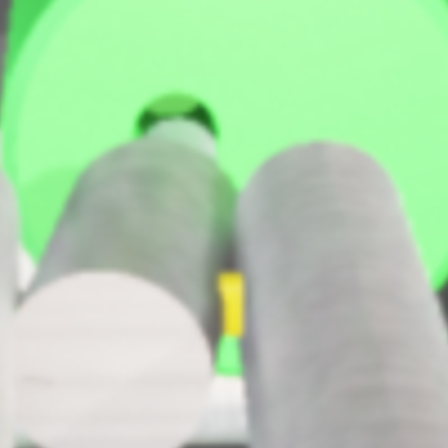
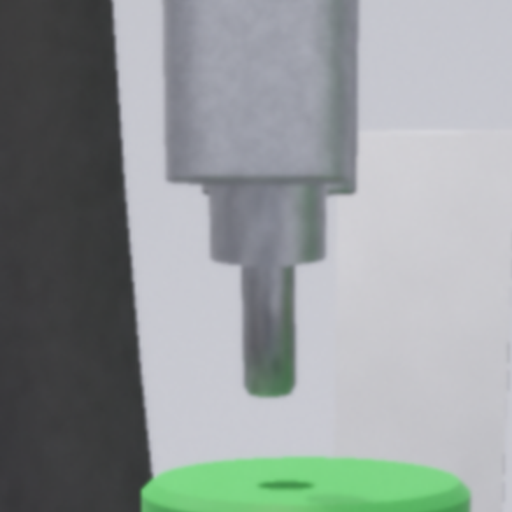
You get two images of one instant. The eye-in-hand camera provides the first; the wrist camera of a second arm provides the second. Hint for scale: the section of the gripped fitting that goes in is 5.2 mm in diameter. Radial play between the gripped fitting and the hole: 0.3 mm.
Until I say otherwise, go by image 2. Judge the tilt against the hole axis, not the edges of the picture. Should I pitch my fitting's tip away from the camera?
No.
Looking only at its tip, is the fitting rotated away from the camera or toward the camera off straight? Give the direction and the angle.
Away from the camera, 8°
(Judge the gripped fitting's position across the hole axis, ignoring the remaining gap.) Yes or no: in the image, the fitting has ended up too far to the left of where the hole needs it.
Yes
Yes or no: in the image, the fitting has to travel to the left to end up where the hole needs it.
No
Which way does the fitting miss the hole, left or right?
left
